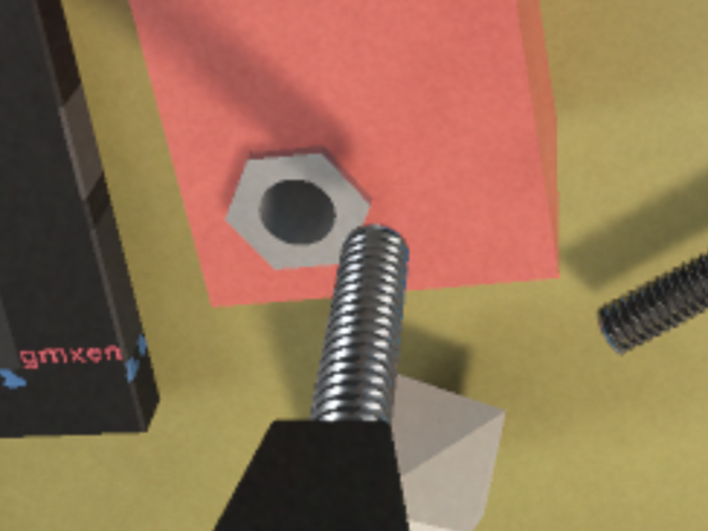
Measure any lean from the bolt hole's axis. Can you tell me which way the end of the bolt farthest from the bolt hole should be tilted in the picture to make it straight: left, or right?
Left
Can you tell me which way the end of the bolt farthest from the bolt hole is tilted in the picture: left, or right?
Right
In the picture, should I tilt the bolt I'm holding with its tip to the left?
No
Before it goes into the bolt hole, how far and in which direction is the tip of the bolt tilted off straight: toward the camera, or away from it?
2° toward the camera
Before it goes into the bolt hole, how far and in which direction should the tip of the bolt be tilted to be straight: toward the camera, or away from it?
2° away from the camera
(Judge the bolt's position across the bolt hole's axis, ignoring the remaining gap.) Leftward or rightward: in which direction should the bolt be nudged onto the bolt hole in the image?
Leftward
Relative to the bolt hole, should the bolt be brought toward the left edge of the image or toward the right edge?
It should be brought toward the left edge.
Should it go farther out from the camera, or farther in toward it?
Farther out from the camera, 4 mm.
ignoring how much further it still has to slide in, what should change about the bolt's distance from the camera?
make it farther
